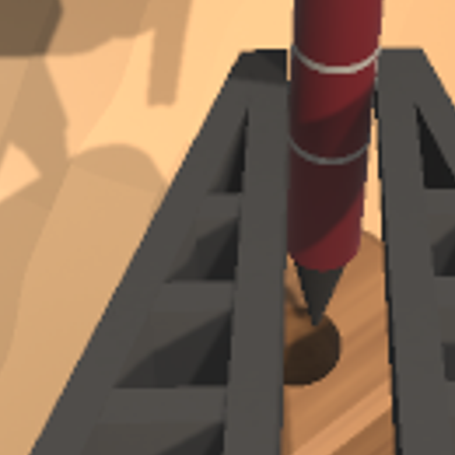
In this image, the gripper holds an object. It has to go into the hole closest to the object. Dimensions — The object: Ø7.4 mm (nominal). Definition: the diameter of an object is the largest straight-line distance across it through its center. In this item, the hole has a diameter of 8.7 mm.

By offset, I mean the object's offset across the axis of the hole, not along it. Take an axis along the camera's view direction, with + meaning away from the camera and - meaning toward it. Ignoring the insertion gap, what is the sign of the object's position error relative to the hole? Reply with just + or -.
+
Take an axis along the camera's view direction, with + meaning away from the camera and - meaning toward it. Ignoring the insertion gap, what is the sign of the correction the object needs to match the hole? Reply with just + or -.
-
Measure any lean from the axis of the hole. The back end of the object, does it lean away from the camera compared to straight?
Yes
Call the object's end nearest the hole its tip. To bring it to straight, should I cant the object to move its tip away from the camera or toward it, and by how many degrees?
Tip away from the camera, 3°
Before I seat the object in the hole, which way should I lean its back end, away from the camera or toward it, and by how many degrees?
Toward the camera, by 3 degrees.
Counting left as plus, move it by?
1.8 mm
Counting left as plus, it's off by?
-1.8 mm
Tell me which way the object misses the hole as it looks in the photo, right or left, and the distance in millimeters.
Right, 1.8 millimeters
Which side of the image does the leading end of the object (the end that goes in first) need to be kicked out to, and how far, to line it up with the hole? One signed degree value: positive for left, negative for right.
-4°
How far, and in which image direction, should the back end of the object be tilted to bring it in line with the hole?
4° to the left
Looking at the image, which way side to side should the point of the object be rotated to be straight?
Right
